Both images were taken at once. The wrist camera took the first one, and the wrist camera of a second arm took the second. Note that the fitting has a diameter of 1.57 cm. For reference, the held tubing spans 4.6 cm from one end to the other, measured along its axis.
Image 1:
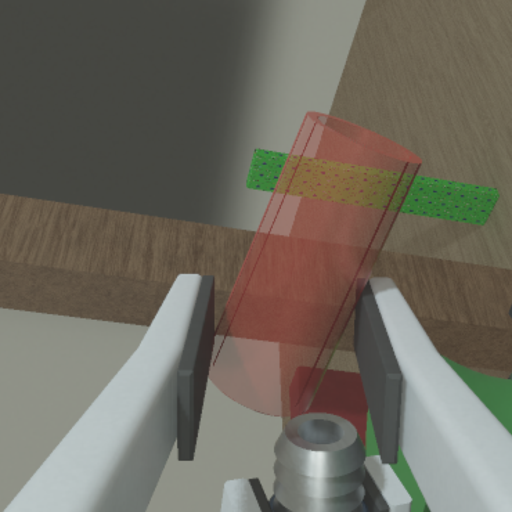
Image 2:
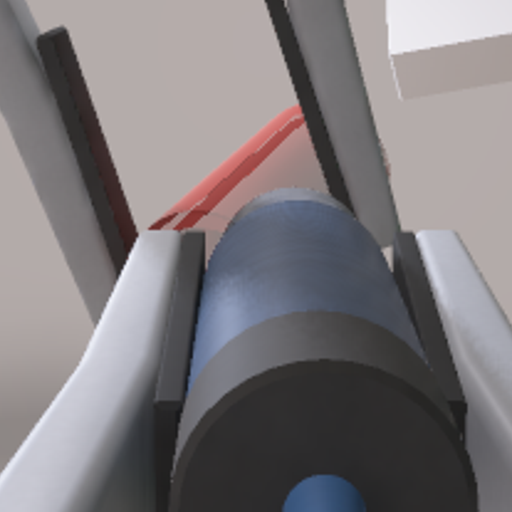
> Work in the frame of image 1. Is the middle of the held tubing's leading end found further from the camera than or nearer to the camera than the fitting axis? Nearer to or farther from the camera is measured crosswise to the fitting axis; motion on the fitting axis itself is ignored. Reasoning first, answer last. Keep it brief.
Image 1: leading end at (256, 380), fitting at (320, 431)
Image 2: leading end at (205, 296), fitting at (293, 255)
Let g be the gap along the axis, d the offset away from image 1's camera, and s the offset to the right in image 1
s ≈ -11.1 mm
In image 1 it looks 7.6 mm out along the axis: 0.86 g + 0.51 d + 0.02 s = 7.6
In image 2 it looks -3.3 mm out along the axis: 0.24 g - 0.94 d + 0.23 s = -3.3
Solving: g = 7.5 mm, d = 2.7 mm
Final answer: further

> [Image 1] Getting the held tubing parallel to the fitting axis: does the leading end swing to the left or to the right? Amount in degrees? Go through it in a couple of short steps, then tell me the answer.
Leading end at (256, 380)
30 mm back along its center line: (325, 225)
If it were straight, that would be at (260, 210)
The difference has a component of 65.5 px to the right
At about 6.15 px/mm, that's 65.5 / 6.15 = 10.7 mm
Its tail end leans asin(10.7 / 30) = 21° that way, so its leading end points to the left
Final answer: 21° right

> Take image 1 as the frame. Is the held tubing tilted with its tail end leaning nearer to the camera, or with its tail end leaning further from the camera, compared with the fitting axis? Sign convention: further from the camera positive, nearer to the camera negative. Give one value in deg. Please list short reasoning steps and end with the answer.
If it were straight, the held tubing would be seen about 63° from end-on
It's seen about 62° from end-on
Its tail end leans 63 - 62 = 1° nearer to the camera, so its leading end points further from the camera
Final answer: -1

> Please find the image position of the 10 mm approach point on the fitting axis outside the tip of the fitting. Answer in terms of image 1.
(322, 376)

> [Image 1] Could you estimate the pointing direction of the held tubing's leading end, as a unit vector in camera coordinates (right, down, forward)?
[-0.37, 0.90, 0.22]

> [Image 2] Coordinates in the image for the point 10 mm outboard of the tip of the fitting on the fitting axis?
(290, 233)

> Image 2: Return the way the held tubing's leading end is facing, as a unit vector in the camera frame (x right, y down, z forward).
[-0.32, 0.22, -0.92]

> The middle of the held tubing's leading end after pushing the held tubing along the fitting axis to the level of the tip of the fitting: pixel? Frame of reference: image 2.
(203, 315)

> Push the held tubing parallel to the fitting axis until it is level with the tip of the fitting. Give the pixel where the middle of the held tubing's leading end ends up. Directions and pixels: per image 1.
(256, 420)

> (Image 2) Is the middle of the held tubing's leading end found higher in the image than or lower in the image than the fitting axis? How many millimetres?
6.4 mm lower

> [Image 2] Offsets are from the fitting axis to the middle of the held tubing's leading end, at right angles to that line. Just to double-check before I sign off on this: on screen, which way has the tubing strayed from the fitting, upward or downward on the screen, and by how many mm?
Downward, 6.4 mm

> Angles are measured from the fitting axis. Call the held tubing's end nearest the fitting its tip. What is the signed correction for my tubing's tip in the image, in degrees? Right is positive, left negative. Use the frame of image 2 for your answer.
19°

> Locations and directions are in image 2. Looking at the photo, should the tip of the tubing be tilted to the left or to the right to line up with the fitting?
To the right.
